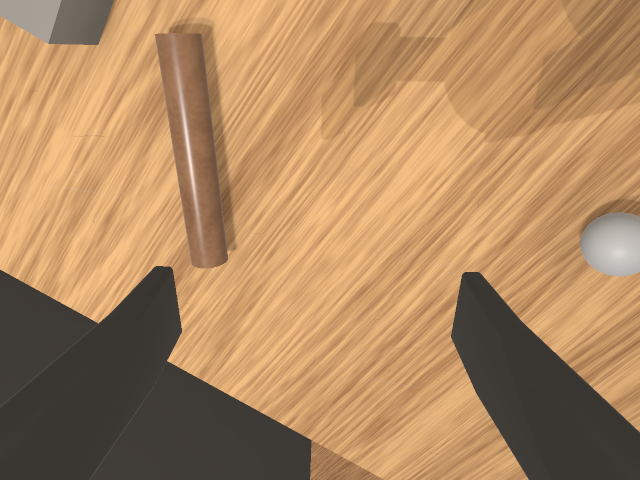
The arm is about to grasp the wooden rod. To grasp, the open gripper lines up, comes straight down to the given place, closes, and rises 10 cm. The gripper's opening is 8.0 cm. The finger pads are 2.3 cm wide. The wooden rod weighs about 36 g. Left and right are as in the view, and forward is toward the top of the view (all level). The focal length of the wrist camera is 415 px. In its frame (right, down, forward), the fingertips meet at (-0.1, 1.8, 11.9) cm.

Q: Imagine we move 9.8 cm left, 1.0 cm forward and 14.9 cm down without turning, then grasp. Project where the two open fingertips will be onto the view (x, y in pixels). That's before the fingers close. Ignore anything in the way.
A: (94, 151) and (225, 153)

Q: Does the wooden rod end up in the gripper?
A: Yes

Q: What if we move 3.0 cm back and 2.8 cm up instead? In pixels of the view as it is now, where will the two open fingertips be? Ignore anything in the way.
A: (159, 461) and (471, 468)

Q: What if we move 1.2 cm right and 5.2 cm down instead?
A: (248, 230) and (448, 233)
